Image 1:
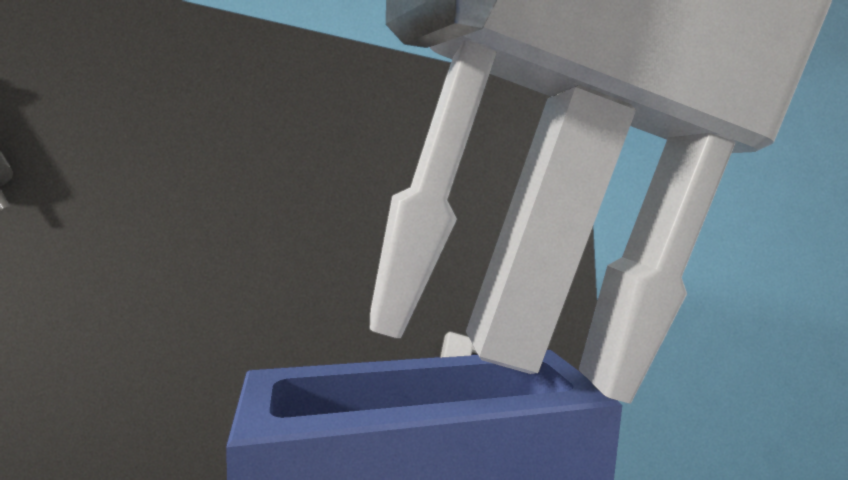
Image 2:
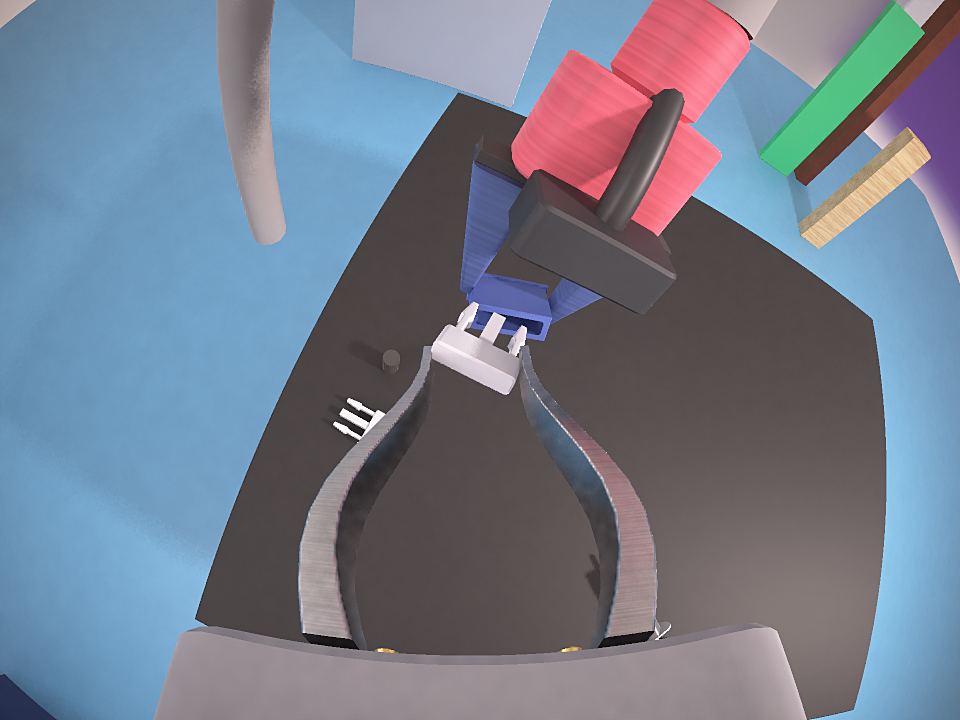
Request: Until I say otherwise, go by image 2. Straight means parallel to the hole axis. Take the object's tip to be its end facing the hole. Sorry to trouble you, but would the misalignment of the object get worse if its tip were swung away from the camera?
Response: Yes
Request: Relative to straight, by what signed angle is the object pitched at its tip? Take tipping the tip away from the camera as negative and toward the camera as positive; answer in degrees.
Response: -6.7°
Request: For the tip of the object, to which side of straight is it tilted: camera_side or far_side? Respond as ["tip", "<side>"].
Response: ["tip", "far_side"]
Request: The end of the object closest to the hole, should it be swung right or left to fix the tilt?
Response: It should be swung left.
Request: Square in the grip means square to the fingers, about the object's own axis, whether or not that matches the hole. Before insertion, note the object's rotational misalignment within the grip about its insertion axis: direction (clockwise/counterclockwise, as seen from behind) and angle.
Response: Clockwise, 21.4°
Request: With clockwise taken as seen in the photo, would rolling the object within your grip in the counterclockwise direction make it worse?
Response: No
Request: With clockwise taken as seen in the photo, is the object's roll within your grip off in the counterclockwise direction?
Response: No
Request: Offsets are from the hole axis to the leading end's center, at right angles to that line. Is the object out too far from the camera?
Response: No
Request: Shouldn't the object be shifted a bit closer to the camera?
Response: No
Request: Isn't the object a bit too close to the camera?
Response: Yes
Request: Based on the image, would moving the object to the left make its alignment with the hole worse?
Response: Yes
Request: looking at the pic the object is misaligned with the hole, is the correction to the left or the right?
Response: to the right
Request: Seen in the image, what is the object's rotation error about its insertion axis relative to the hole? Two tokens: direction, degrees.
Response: clockwise 8.9
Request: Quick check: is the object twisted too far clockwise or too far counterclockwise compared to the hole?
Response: clockwise
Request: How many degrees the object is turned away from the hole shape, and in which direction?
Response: 8.9° clockwise
